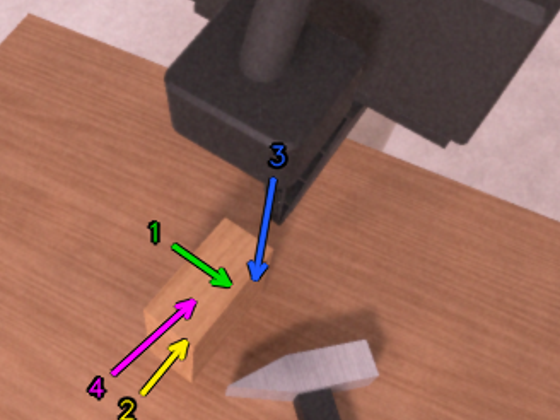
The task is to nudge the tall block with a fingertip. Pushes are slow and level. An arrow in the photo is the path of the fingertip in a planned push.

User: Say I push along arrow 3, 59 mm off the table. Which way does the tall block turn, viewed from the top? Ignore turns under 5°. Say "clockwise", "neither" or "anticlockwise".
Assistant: clockwise
